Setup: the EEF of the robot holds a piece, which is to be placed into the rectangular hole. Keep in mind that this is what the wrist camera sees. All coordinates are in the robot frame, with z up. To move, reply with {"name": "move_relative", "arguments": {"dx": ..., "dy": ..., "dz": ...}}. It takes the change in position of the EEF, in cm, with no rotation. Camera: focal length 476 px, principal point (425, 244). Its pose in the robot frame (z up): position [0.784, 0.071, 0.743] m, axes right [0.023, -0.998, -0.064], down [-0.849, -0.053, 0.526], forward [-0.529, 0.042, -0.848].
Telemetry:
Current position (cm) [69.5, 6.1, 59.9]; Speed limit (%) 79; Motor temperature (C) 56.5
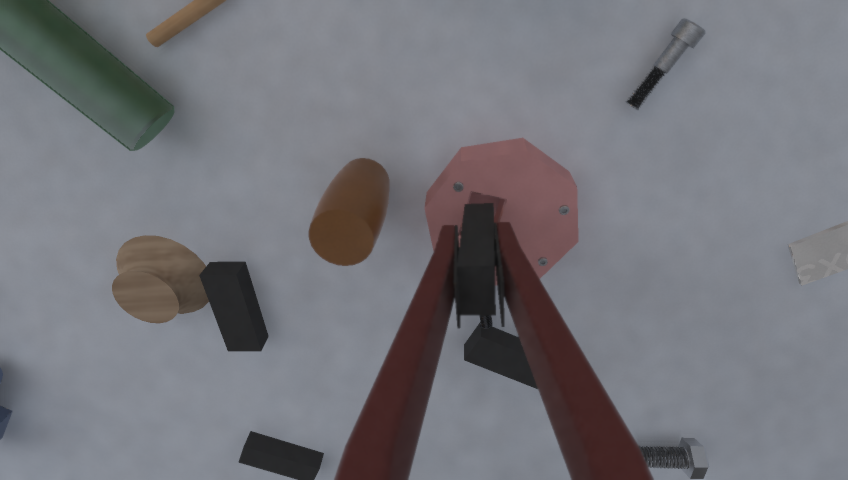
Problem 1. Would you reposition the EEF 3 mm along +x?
{"name": "move_relative", "arguments": {"dx": 0.3, "dy": 0.0, "dz": 0.0}}
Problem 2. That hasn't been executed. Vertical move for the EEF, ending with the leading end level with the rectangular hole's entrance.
{"name": "move_relative", "arguments": {"dx": 0.0, "dy": 0.0, "dz": -0.5}}
